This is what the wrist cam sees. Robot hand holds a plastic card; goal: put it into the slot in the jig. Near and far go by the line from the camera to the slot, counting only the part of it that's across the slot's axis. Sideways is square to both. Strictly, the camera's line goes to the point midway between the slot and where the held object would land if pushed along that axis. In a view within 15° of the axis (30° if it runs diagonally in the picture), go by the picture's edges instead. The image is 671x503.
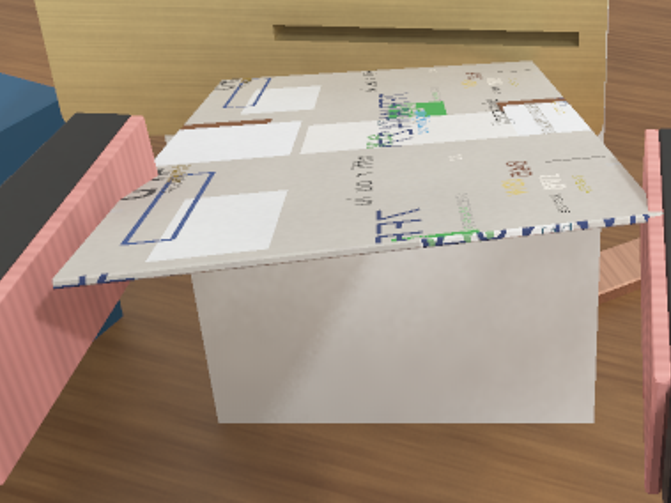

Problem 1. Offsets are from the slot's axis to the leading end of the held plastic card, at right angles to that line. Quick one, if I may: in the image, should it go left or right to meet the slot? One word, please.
right
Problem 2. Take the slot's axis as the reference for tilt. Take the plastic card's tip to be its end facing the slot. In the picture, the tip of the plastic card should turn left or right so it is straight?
right
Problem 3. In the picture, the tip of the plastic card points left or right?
left
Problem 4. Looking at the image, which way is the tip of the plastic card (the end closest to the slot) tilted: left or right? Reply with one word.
left
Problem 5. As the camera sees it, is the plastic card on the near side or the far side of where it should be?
the far side
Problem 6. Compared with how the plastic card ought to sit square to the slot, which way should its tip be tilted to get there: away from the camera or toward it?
Toward it
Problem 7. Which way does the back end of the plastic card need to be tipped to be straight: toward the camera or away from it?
The back end needs to be tipped away from the camera.
